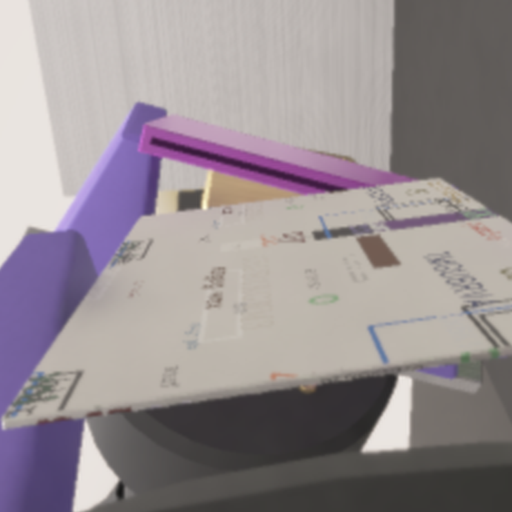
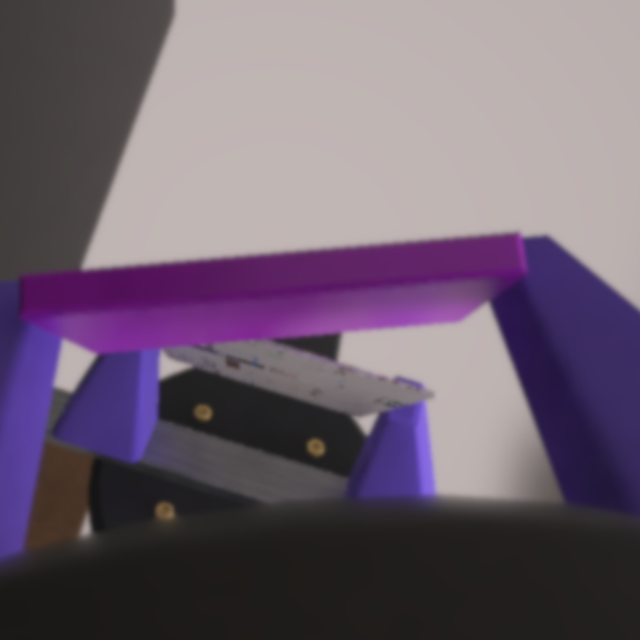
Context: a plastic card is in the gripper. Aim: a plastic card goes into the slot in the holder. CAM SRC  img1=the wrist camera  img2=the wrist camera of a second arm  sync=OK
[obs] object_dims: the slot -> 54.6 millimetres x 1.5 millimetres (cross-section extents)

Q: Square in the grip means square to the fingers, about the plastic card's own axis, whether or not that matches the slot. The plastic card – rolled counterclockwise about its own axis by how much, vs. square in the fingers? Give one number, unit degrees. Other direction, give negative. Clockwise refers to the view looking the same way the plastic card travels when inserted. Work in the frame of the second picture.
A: 0
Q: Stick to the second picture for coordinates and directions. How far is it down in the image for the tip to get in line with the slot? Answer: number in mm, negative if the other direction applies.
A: -3.3
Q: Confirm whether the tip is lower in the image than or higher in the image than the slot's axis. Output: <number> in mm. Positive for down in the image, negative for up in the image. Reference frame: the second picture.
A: 3.3
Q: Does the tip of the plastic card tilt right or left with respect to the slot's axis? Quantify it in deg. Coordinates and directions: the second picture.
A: 3 degrees right
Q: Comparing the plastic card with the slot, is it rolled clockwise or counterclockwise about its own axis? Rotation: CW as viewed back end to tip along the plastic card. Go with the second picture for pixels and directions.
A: Counterclockwise
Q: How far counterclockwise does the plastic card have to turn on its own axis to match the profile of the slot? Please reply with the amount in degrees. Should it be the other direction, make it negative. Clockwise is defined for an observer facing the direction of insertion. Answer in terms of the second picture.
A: -22
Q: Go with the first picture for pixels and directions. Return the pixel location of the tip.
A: (292, 199)
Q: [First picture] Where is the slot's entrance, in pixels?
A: (297, 179)
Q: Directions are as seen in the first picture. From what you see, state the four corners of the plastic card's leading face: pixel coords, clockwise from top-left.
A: (148, 215), (431, 179), (432, 184), (149, 220)
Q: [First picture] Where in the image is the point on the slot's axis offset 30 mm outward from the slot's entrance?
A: (297, 204)
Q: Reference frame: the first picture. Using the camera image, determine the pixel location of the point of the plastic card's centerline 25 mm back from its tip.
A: (300, 226)
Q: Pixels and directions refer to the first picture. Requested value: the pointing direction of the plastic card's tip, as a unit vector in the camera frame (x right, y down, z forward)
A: [-0.10, -0.22, 0.97]
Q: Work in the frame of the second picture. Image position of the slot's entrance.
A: (276, 322)
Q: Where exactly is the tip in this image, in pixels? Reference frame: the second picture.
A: (278, 346)
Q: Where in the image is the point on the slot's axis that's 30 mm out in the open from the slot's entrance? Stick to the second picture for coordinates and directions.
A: (278, 345)
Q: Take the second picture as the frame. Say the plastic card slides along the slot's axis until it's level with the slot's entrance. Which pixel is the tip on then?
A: (278, 343)
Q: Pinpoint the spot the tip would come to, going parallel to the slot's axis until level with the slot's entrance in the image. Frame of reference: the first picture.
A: (292, 196)
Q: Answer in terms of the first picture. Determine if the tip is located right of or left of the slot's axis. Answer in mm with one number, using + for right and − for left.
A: -0.9
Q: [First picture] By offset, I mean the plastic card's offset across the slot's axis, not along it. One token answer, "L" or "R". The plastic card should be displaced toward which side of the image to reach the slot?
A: R
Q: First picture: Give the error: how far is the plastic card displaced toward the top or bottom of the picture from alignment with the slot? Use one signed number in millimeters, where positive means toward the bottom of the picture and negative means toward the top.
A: +3.2 mm
